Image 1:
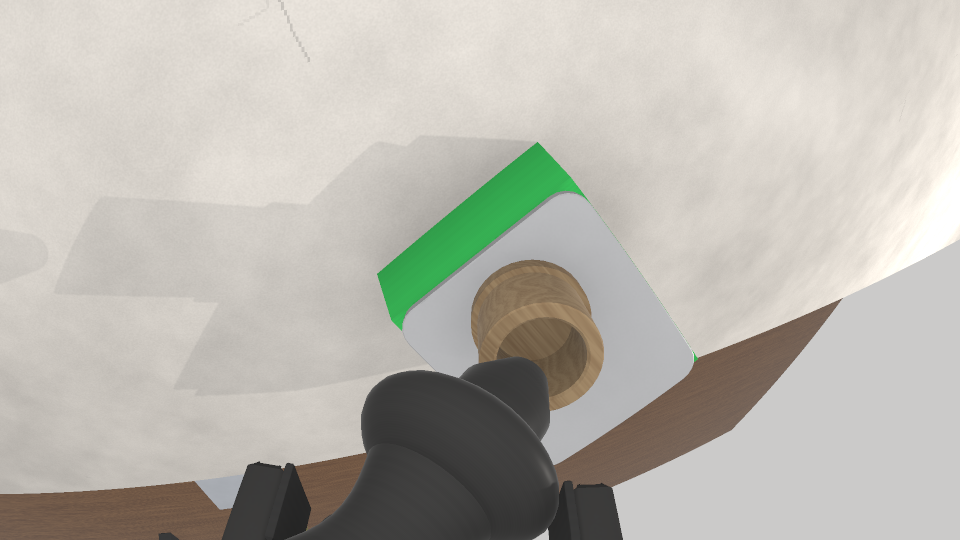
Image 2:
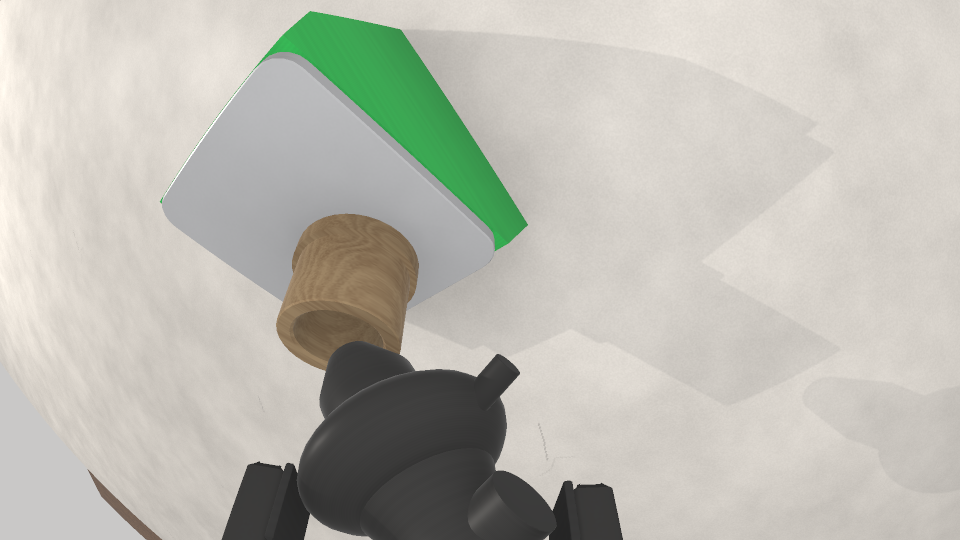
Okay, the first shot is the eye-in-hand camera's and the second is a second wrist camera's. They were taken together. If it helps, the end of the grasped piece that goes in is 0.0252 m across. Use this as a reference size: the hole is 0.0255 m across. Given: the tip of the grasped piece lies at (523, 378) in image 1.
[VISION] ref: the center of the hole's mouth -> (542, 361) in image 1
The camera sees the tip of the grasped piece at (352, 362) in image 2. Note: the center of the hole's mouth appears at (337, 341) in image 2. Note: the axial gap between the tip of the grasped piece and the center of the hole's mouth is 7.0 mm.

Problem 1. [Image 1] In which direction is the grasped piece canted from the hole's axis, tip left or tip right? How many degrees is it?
right, 33.1°
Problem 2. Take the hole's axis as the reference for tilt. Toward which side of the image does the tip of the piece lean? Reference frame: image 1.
Right
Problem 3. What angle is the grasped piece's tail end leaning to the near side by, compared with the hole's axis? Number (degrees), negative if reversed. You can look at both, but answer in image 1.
-0.9
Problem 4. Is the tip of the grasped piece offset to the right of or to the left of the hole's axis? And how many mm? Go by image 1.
left, 6 mm
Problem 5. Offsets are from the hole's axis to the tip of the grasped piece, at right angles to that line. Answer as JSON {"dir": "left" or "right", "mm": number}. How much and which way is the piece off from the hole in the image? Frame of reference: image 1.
{"dir": "left", "mm": 6}
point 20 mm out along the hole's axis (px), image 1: (553, 403)
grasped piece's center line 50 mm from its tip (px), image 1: (408, 519)
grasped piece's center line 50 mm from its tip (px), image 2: (443, 520)
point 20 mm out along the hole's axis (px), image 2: (322, 406)
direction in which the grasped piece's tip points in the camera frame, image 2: [-0.52, -0.50, 0.69]
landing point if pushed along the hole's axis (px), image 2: (357, 340)
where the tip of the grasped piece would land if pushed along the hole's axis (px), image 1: (521, 365)
